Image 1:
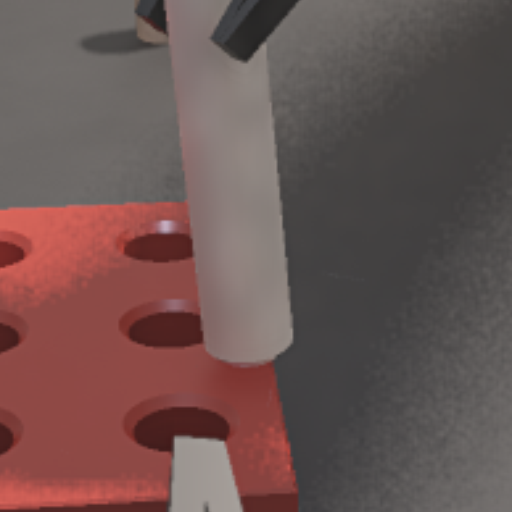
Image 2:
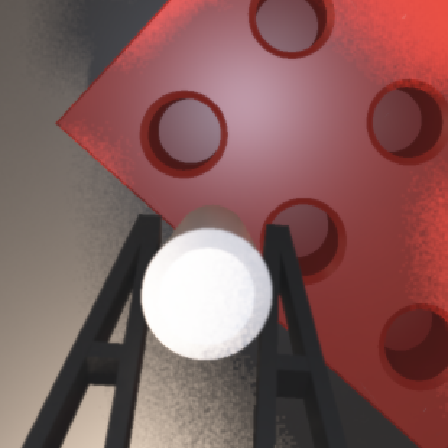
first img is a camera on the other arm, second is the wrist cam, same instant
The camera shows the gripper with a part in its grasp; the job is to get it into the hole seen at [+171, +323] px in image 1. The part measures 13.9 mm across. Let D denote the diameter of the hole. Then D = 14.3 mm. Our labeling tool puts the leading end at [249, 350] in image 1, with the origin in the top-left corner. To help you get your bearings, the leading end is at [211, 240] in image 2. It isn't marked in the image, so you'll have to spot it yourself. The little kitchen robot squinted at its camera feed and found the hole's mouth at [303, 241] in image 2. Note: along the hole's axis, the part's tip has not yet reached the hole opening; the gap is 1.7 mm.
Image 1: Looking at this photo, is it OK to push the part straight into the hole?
No. Tilt the part's rear end 4° right, pivoting on its leading end. Move the part 12 mm left and 13 mm away from the camera. Then slide it straight in.
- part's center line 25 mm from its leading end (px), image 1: [234, 207]
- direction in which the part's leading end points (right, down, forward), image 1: [0.08, 0.91, 0.41]
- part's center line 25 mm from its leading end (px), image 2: [210, 251]
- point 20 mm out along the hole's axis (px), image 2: [311, 259]
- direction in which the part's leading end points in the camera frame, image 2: [-0.10, 0.10, 0.99]
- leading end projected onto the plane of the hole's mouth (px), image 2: [212, 239]
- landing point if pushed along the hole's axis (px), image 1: [249, 359]
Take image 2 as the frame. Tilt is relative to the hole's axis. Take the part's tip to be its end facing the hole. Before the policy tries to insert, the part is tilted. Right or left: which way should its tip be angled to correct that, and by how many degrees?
Right, 2 degrees
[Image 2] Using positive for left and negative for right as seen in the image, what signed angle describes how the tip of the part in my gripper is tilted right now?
2°
